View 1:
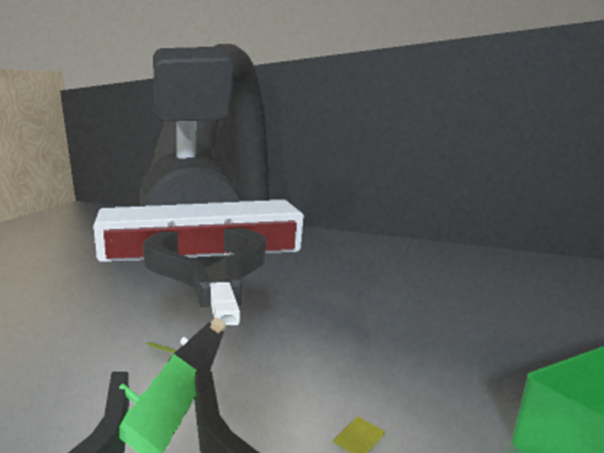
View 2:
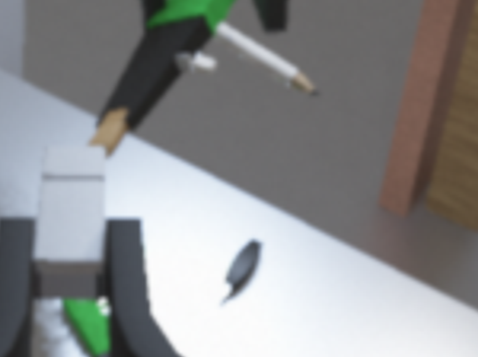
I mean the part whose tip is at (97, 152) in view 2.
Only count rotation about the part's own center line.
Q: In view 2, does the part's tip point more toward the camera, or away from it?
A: Toward
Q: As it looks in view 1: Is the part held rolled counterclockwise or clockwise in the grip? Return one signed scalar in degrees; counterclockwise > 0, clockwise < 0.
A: -27
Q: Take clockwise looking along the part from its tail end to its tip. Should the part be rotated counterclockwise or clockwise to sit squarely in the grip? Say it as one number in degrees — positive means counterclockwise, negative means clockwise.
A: 27
